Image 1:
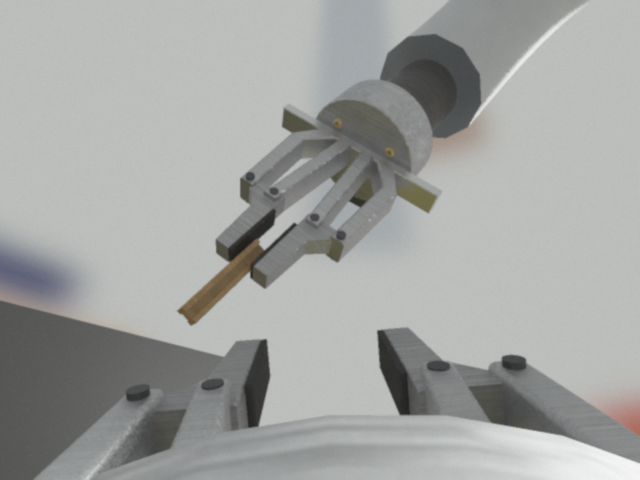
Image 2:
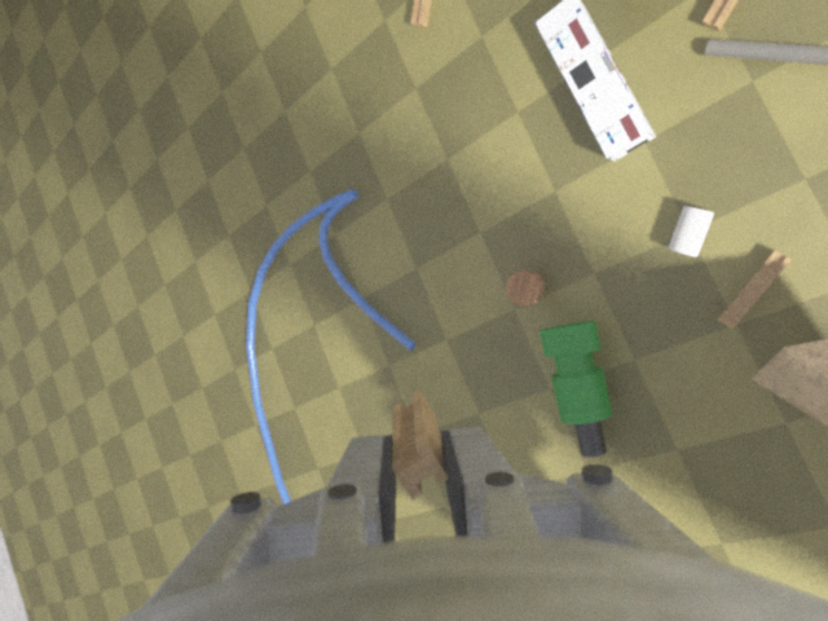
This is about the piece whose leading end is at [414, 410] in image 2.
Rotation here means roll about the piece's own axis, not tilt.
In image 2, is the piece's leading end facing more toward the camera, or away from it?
Away
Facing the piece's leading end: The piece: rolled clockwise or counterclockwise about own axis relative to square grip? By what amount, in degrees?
Clockwise, 27°
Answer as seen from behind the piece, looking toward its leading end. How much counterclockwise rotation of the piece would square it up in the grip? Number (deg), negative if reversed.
-27
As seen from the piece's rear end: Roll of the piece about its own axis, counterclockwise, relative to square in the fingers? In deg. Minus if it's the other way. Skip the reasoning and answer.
27
